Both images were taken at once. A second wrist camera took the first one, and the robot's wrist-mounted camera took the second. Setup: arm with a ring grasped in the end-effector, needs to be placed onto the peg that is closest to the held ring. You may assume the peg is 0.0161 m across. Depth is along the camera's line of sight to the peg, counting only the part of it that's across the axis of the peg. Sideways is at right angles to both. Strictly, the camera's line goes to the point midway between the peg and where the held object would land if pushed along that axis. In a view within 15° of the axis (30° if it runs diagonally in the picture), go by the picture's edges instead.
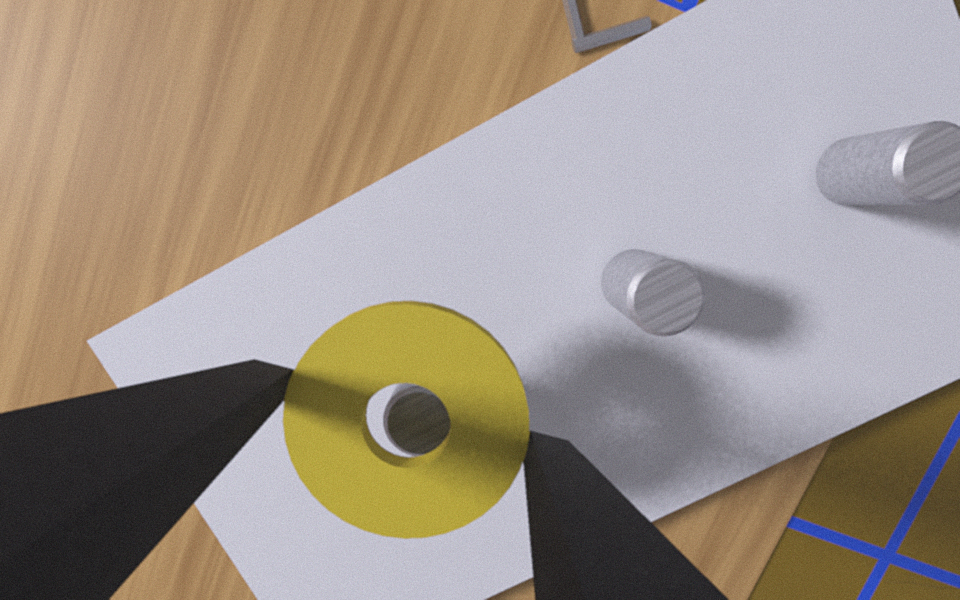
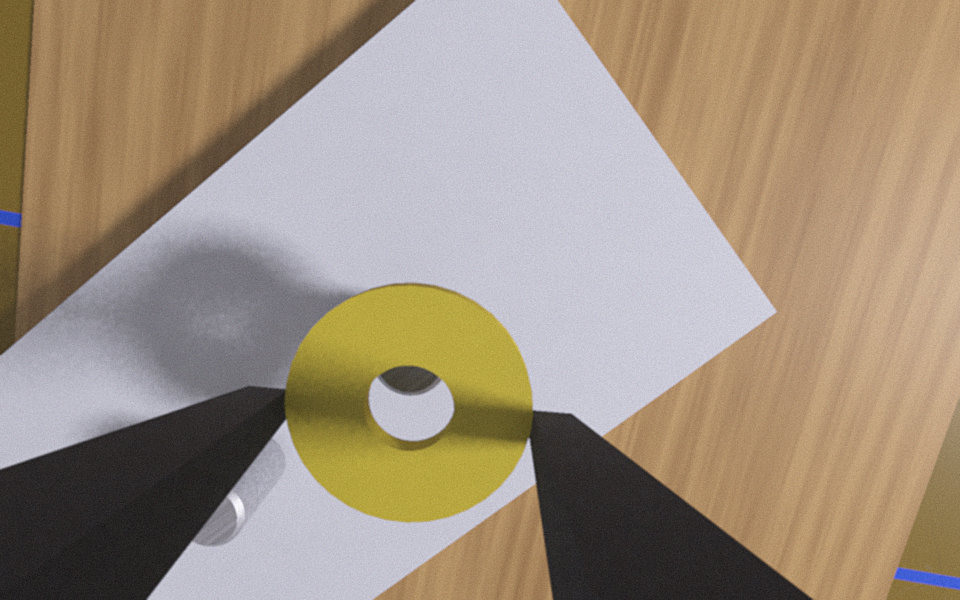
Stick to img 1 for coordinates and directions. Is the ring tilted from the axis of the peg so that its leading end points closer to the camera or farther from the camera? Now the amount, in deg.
0°
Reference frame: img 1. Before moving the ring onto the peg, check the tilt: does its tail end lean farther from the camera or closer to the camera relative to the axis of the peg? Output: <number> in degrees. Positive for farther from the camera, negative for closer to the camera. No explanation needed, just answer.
0
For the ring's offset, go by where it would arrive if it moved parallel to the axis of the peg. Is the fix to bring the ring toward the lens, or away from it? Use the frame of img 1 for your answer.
Away from the lens, 4.8 mm.
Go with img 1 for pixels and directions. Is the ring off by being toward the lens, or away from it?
Toward the lens, 4.8 mm.
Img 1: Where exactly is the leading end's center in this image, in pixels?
(409, 416)
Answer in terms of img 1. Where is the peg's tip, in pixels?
(419, 423)
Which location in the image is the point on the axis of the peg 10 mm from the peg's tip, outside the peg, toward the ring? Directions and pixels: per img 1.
(413, 443)
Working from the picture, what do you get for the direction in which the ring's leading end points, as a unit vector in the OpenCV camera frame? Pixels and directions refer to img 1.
[0.01, -0.17, 0.99]
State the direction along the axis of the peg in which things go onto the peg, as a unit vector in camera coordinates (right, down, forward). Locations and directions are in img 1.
[0.01, -0.17, 0.99]
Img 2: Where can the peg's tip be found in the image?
(409, 360)
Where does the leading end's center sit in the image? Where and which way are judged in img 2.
(412, 399)
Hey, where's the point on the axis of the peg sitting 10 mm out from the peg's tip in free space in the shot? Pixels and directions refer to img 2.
(402, 375)
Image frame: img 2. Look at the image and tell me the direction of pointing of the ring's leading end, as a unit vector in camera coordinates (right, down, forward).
[0.01, -0.17, 0.99]
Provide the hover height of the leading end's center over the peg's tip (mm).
9.5
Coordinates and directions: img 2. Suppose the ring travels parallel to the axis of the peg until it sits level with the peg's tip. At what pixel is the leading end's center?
(418, 384)
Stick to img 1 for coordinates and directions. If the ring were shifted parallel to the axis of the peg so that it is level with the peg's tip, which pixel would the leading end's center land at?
(415, 399)
